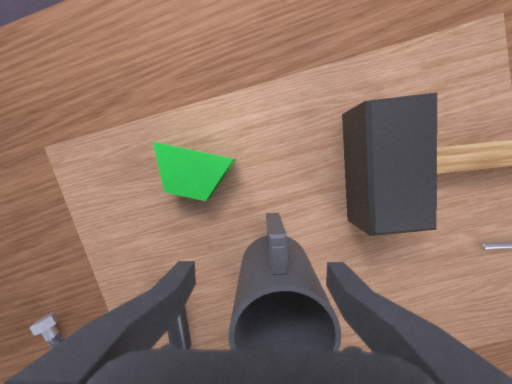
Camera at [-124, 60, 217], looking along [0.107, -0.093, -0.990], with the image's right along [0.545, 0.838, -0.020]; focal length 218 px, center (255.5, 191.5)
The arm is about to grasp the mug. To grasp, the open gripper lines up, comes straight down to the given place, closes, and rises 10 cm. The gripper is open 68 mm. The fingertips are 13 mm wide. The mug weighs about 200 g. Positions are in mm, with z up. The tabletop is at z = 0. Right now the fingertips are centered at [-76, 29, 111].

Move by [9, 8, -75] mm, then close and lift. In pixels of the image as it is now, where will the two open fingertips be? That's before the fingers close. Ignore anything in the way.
[234, 232] and [313, 232]

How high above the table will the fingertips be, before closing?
36 mm

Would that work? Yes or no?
Yes
